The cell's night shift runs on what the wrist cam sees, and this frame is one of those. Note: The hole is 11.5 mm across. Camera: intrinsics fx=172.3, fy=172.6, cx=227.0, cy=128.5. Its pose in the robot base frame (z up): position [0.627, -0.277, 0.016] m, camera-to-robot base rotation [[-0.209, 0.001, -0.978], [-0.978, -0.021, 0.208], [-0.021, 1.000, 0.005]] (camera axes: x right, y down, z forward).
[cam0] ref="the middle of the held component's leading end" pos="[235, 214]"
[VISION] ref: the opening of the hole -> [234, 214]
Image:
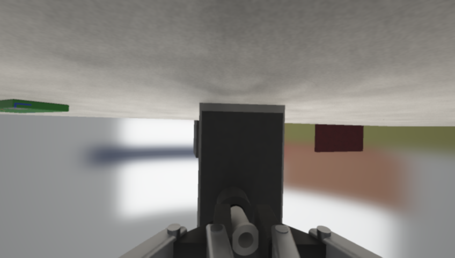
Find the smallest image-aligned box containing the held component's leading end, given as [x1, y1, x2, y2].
[226, 206, 243, 223]
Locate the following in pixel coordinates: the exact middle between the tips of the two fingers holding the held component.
[242, 225]
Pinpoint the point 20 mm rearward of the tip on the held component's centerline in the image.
[244, 237]
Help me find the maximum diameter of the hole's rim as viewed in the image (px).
21 px
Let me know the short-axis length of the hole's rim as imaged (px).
20 px
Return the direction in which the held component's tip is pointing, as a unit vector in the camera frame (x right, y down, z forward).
[-0.16, 0.01, 0.99]
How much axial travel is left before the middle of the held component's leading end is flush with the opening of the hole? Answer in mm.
1.7 mm
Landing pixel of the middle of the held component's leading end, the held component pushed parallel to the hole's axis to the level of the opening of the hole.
[235, 213]
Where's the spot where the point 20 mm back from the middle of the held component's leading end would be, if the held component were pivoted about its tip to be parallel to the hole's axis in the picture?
[240, 238]
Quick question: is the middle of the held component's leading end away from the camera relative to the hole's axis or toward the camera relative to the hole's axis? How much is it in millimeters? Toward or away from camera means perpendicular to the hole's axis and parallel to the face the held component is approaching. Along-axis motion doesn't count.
Toward, 0.6 mm
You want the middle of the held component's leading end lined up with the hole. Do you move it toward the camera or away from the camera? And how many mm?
Away, 0.6 mm
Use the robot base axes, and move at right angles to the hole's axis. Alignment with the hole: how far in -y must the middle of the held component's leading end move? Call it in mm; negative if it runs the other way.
-0.1
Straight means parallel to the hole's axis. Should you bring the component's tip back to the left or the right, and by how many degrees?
The right, 6°
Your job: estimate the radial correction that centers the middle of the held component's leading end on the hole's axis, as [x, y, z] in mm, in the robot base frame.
[0.0, 0.1, 0.6]
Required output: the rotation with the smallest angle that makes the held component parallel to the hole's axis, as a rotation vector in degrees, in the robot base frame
[0, -1, 6]
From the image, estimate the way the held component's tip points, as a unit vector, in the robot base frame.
[-0.93, 0.36, 0.01]
